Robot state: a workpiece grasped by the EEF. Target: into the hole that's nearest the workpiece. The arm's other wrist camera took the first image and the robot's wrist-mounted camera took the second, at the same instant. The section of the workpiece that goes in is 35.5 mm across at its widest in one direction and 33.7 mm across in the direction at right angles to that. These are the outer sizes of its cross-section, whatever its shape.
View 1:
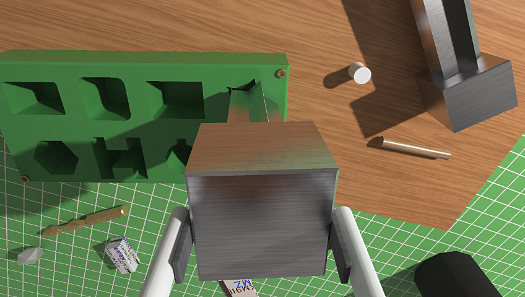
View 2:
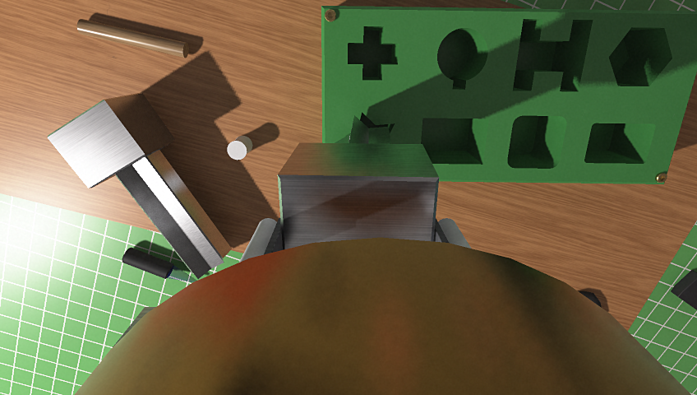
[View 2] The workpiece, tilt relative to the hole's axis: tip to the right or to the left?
right
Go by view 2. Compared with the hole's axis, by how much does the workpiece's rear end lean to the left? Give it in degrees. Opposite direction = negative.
3
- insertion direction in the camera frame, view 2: [0.00, -0.33, 0.94]
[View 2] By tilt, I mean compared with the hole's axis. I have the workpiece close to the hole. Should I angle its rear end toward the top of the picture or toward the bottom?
Top
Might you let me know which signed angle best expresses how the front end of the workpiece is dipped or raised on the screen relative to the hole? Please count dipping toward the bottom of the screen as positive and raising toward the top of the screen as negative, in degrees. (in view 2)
-2°
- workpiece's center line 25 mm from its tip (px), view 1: (253, 116)
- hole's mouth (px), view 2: (370, 140)
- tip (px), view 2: (363, 143)
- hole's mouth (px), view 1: (246, 101)
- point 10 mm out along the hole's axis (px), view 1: (246, 106)
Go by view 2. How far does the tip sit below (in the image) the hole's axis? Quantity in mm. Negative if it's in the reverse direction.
0.5
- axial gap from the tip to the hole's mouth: 6.6 mm
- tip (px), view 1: (252, 103)
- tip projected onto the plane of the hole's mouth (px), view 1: (252, 100)
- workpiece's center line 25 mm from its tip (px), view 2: (362, 154)
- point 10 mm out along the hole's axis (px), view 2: (371, 143)
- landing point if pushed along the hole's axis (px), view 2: (363, 141)
